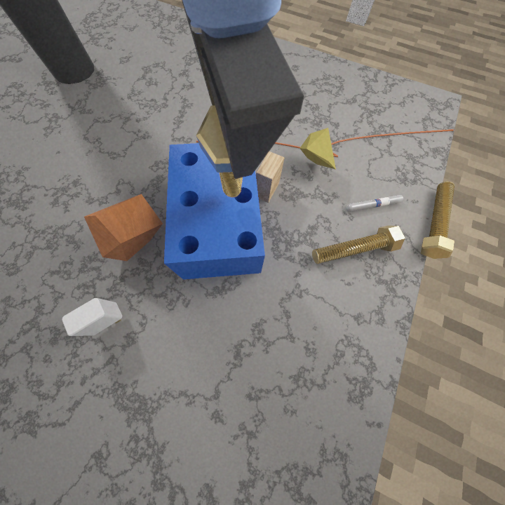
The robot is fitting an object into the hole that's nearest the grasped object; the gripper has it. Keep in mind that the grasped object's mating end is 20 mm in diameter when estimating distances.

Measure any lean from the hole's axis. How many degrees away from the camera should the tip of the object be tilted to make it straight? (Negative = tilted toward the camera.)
-22°
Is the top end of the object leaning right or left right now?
Right
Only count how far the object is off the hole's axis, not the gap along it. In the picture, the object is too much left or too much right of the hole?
Too much left
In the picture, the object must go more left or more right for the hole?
More right
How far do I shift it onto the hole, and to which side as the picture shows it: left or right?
11.5 mm to the right
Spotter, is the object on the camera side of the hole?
Yes
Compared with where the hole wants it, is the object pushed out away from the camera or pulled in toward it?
Pulled in
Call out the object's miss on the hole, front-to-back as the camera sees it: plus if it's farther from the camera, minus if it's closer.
-3.1 mm
